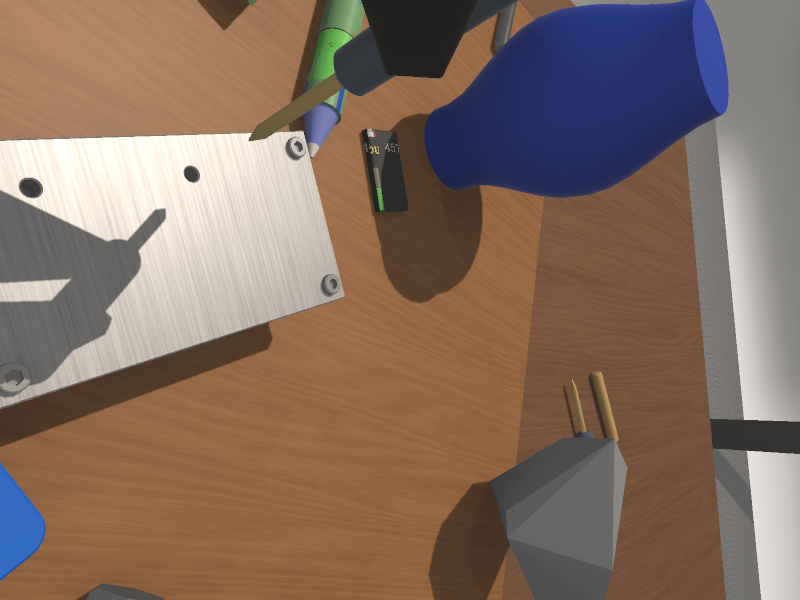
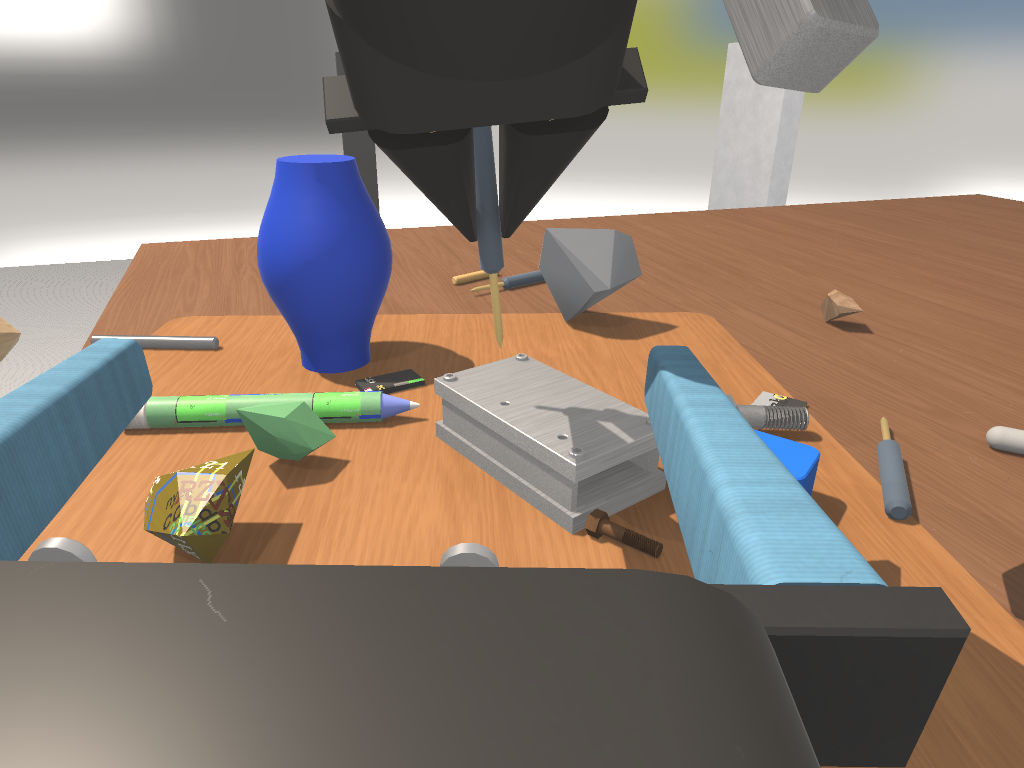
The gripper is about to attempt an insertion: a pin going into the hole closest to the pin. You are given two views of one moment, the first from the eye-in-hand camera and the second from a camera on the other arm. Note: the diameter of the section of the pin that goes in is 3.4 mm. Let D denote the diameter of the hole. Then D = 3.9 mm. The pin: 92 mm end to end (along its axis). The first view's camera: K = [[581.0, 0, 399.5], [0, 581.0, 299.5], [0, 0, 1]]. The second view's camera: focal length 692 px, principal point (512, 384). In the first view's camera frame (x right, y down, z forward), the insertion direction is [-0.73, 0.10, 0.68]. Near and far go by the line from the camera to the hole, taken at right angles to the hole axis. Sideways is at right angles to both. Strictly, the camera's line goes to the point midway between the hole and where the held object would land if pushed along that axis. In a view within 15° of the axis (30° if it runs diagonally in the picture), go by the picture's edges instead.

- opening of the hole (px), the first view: (191, 174)
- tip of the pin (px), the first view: (249, 140)
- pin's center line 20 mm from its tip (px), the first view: (302, 104)
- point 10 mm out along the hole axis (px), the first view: (211, 164)
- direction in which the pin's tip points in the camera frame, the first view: [-0.73, 0.20, 0.65]
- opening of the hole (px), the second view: (505, 403)
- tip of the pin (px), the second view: (500, 348)
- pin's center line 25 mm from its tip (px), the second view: (494, 292)
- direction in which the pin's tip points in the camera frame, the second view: [0.09, 0.90, 0.42]
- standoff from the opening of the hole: 25.7 mm
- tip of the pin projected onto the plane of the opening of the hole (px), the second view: (500, 402)
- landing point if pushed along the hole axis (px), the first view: (195, 168)

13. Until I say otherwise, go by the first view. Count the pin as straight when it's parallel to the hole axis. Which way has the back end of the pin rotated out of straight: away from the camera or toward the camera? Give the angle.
Away from the camera, 4.2°

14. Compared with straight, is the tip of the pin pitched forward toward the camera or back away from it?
The tip is pitched forward toward the camera.

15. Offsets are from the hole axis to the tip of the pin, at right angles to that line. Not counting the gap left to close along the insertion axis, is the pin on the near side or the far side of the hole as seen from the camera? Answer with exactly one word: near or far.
far

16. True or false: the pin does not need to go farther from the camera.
True

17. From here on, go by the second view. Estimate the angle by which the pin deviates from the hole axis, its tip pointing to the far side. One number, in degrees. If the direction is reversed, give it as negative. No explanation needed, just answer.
0.8

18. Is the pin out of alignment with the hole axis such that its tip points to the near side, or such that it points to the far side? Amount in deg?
0.8 deg to the far side
